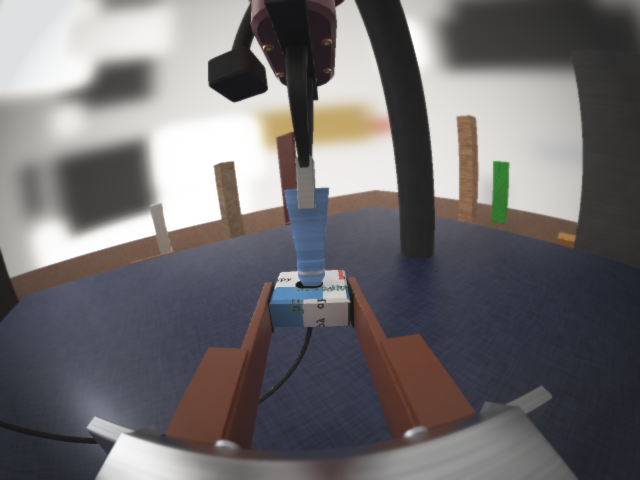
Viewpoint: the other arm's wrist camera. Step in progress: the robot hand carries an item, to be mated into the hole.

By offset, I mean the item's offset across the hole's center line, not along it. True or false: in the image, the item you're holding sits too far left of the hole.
False

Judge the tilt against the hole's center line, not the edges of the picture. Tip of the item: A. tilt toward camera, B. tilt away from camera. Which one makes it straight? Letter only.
B

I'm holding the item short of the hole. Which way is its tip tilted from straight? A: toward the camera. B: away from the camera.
A

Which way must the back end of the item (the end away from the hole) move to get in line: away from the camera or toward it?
Toward it
